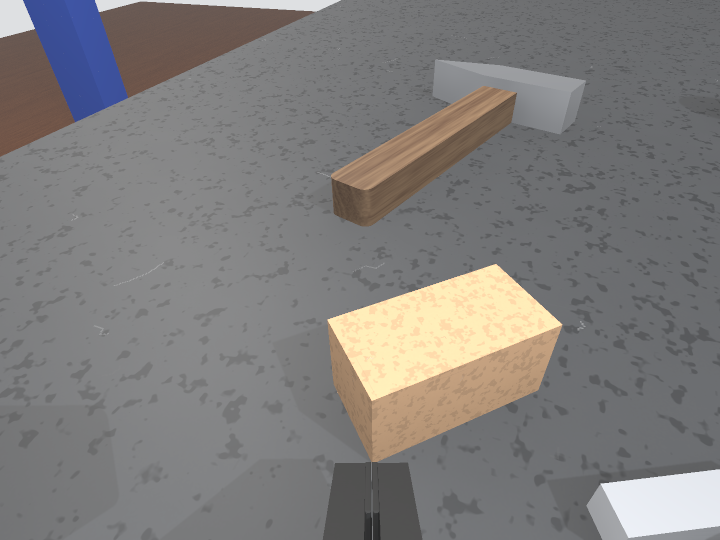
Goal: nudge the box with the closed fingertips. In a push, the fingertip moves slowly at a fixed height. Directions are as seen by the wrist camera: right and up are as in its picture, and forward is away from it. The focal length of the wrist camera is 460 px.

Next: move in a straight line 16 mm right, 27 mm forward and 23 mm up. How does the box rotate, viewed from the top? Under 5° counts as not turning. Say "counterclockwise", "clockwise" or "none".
clockwise

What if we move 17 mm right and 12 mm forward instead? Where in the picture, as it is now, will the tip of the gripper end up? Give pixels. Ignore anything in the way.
(439, 482)
